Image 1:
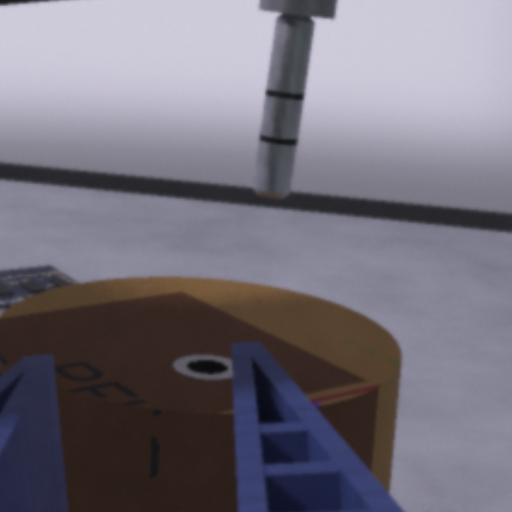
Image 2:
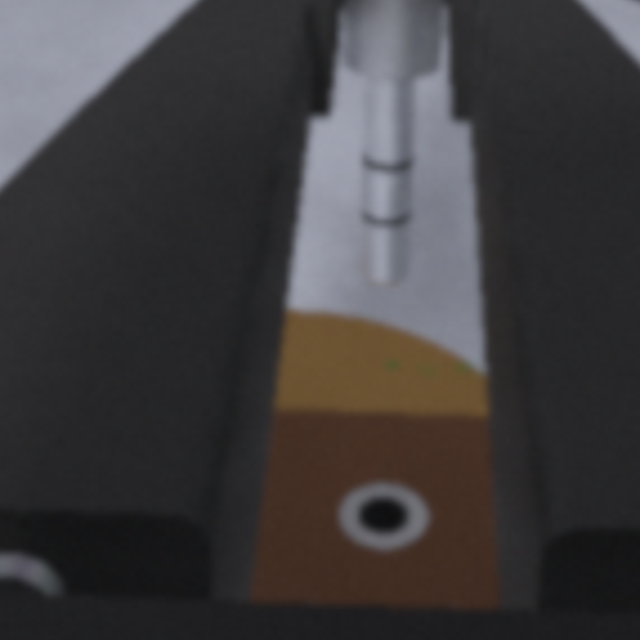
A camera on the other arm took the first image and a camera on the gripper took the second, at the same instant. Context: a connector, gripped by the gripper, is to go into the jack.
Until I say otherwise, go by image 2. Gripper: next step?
Tilt the connector's rear end 5 degrees to the near side, pivoting on its tip. Move the connector 1.0 mm right and 11.8 mm to the near side. Then guide it straight in.
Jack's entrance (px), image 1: (207, 367)
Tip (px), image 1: (270, 195)
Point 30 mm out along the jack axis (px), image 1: (217, 189)
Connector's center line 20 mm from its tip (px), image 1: (287, 75)
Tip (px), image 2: (383, 278)
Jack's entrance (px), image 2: (383, 515)
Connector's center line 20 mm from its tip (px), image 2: (389, 135)
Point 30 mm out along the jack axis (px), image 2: (390, 318)
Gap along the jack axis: 27.8 mm
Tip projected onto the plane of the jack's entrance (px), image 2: (377, 452)
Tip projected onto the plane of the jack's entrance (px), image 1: (260, 354)
